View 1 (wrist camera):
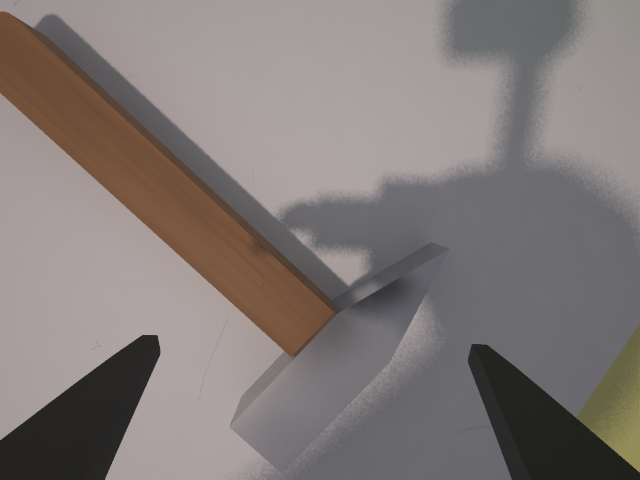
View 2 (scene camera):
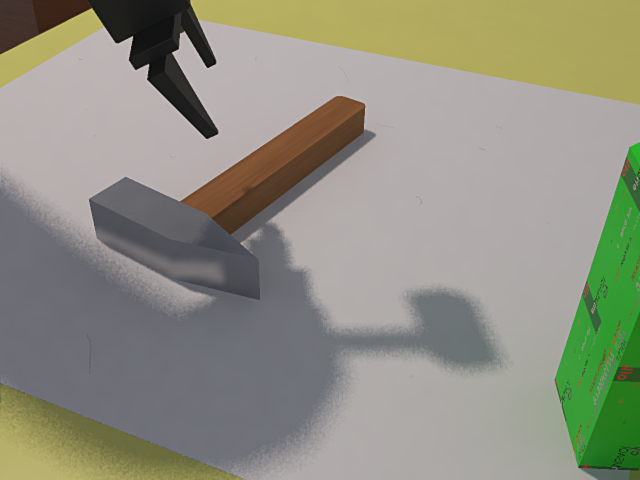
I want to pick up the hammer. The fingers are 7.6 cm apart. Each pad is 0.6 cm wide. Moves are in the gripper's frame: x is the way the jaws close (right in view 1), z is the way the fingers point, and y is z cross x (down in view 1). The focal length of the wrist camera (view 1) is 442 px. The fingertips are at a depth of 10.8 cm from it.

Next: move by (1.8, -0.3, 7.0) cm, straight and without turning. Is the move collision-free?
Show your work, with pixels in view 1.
Path of the gripper's tip: (314, 347) to (366, 213)
Height above the table: 9.7 cm to 3.5 cm
Nothing is in the way.
Answer: Yes.

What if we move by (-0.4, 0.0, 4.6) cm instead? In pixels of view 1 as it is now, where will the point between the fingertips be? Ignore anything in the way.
(304, 249)

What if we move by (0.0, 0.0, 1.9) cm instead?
(316, 300)

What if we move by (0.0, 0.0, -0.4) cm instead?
(316, 358)

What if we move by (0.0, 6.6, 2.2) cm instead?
(312, 440)

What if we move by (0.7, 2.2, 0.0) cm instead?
(340, 408)

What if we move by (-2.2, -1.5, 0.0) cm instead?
(219, 293)

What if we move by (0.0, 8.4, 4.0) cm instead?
(312, 430)
